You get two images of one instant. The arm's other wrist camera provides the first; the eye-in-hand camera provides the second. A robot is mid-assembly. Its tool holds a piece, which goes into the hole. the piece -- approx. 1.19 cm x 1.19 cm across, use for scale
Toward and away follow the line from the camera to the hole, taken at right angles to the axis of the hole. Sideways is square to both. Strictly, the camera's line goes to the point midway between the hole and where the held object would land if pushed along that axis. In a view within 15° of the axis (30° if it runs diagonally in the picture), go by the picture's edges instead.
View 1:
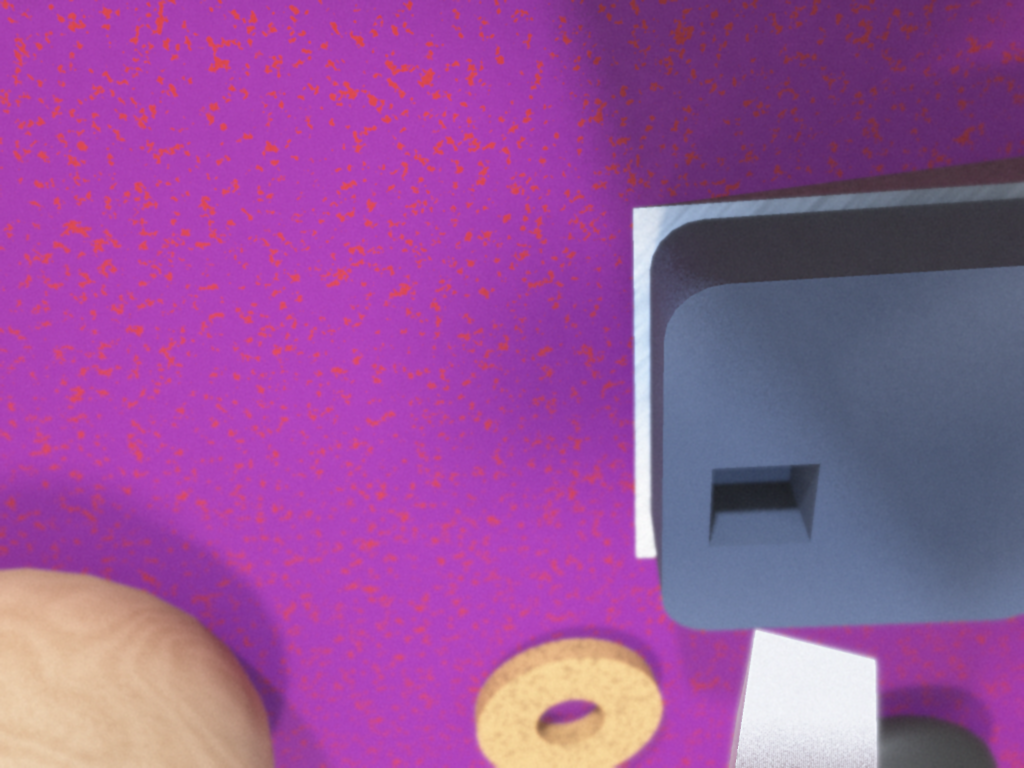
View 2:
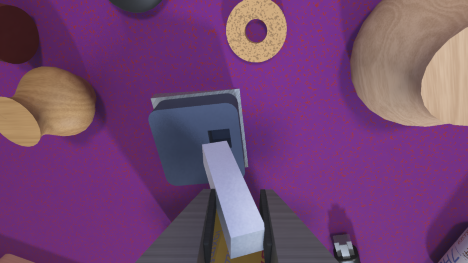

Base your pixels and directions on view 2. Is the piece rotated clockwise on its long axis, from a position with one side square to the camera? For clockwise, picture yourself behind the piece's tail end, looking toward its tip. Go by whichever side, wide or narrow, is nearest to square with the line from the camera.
yes

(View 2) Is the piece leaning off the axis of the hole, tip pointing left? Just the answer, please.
yes

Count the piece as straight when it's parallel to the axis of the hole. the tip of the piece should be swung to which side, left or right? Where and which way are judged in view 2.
right

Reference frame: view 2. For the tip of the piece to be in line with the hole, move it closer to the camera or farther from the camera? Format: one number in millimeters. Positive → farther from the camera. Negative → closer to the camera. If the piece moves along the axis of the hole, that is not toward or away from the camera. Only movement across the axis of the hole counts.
+4.9

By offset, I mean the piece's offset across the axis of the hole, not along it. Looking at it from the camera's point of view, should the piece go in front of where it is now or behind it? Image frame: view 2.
behind

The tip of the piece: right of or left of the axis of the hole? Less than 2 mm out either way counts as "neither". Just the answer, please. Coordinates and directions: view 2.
neither

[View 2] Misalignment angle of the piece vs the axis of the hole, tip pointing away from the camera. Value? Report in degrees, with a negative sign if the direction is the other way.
-4

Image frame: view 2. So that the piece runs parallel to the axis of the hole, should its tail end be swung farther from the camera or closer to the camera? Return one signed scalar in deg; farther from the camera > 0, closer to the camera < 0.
-4

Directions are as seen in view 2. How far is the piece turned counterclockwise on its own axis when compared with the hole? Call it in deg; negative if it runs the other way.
-7

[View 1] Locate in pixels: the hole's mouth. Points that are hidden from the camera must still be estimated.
[762, 506]

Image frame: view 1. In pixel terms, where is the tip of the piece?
[803, 687]

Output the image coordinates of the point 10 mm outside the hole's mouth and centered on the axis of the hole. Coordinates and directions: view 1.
[779, 565]

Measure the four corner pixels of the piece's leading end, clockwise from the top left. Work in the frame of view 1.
[755, 629], [875, 659], [849, 744], [736, 713]

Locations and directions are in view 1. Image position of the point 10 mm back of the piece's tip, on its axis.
[797, 759]

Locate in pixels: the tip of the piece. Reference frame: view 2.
[214, 152]

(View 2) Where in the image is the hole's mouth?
[219, 139]

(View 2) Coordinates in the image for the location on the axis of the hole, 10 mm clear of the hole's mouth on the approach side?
[218, 148]

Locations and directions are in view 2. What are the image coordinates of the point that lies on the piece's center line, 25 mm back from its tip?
[228, 189]

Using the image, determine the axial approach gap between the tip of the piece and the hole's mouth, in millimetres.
22.7

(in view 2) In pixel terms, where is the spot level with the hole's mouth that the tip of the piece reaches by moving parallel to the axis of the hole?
[218, 131]

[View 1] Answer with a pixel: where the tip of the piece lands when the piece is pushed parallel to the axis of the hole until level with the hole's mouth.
[761, 538]

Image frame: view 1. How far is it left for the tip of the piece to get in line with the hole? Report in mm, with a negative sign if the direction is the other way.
-1.2

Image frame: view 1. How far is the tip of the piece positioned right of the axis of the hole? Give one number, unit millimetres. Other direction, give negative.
-1.2

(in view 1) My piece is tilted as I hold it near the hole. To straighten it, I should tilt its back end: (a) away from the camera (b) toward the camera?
a

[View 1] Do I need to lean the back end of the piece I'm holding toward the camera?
No.

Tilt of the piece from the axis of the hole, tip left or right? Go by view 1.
right
